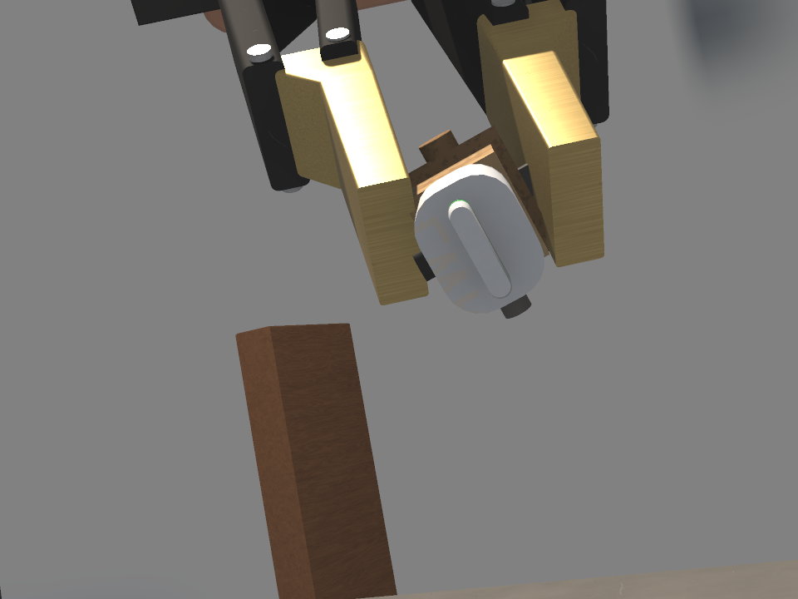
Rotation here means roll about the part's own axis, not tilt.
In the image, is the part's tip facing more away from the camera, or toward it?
toward
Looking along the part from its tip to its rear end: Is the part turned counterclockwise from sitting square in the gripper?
yes
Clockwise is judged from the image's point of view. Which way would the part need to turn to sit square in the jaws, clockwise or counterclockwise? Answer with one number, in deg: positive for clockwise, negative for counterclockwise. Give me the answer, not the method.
18
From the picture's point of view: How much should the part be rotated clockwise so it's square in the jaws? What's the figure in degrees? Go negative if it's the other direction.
18
